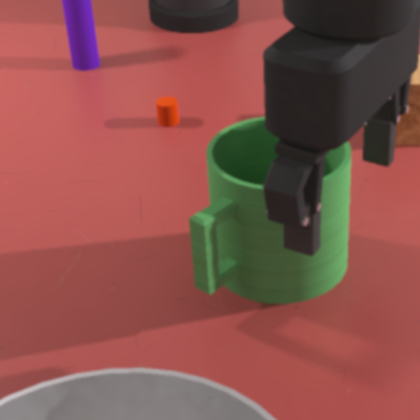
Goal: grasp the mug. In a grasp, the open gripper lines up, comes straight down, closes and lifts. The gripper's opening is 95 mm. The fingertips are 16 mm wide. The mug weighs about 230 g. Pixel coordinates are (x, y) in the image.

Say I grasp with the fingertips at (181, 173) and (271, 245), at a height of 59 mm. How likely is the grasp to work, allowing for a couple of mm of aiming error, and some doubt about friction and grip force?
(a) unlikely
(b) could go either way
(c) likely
c
